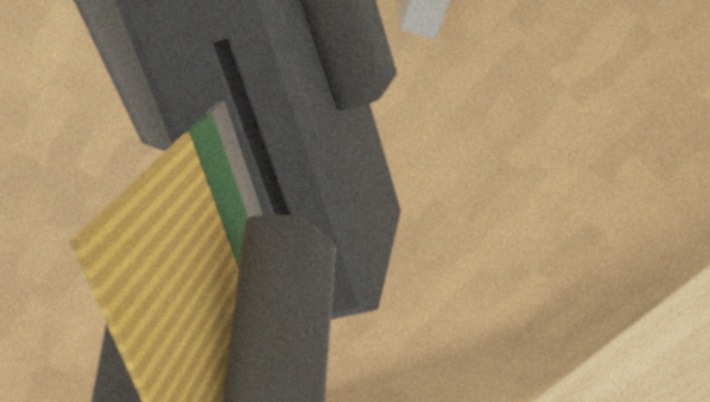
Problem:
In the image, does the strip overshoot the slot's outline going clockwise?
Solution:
Yes.
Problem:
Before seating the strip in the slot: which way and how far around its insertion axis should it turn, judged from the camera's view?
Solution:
counterclockwise 2°
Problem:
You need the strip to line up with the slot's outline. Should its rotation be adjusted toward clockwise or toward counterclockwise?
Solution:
It should be adjusted toward counterclockwise.
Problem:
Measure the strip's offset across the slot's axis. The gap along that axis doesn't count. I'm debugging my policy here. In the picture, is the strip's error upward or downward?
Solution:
Downward
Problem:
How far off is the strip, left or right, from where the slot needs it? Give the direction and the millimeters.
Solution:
0.9 mm right
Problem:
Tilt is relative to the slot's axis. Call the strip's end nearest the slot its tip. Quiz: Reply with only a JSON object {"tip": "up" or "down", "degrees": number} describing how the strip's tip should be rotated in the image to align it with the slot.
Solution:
{"tip": "down", "degrees": 2}
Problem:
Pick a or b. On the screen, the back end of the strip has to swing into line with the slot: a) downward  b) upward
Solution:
b
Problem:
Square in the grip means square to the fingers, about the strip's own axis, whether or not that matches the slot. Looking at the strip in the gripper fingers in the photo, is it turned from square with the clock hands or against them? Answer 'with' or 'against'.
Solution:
against
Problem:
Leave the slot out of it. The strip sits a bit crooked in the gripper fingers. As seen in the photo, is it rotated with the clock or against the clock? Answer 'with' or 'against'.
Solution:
against
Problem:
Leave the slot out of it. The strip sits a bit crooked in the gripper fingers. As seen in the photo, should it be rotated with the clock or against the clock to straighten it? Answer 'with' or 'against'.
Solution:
with
